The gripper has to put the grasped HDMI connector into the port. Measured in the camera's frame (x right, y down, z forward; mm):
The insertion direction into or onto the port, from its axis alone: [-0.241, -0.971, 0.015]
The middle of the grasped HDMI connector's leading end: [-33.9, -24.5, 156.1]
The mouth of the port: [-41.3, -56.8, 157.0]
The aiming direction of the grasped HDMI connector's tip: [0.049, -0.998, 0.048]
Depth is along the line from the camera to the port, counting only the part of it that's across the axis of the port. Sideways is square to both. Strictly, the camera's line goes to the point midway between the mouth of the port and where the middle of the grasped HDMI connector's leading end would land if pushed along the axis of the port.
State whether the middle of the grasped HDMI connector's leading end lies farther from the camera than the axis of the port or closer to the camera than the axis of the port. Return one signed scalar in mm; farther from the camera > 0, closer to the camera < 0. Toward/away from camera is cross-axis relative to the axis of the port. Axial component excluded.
0
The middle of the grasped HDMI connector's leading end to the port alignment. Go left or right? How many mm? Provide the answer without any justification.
right, 1 mm
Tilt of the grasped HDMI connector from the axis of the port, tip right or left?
right
